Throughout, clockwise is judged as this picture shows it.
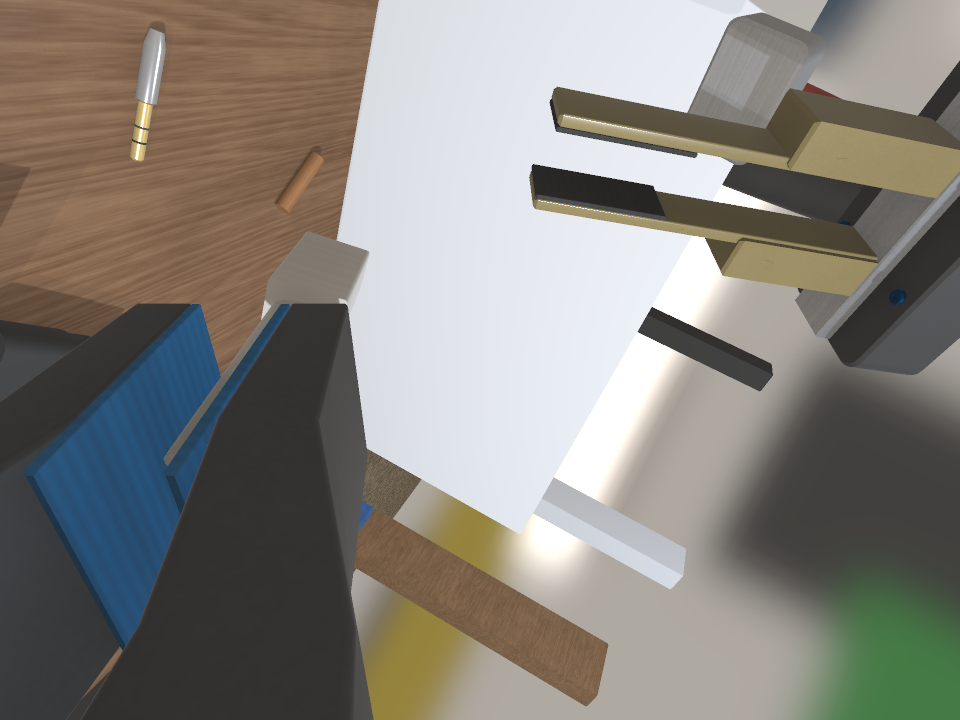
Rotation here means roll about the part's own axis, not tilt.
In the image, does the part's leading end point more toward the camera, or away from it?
away
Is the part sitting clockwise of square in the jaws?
yes
